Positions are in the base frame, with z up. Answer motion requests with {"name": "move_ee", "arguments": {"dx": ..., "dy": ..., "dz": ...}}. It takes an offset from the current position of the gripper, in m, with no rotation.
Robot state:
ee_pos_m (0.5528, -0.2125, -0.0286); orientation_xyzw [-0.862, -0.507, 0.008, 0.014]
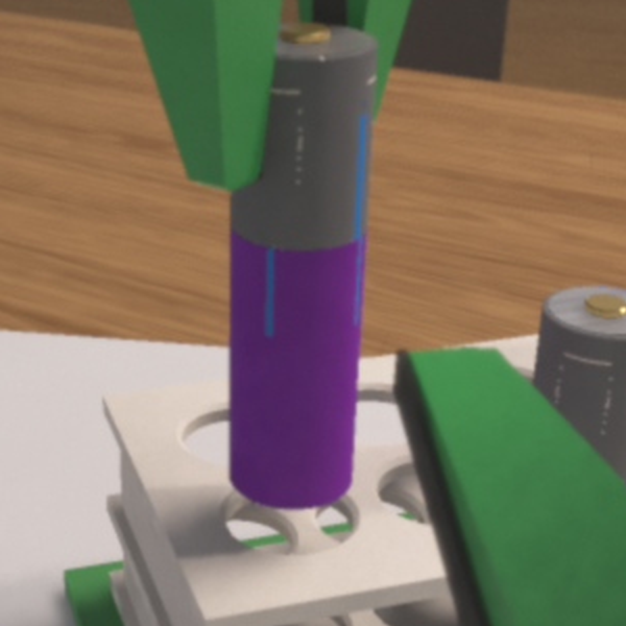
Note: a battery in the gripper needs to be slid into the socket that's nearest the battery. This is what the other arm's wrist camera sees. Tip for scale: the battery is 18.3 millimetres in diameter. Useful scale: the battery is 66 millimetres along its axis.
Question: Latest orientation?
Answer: [-0.862, -0.507, 0.008, 0.014]

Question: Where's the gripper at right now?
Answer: (0.5528, -0.2125, -0.0286)

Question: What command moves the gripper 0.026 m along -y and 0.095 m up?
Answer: {"name": "move_ee", "arguments": {"dx": 0.0000, "dy": -0.0260, "dz": 0.0950}}
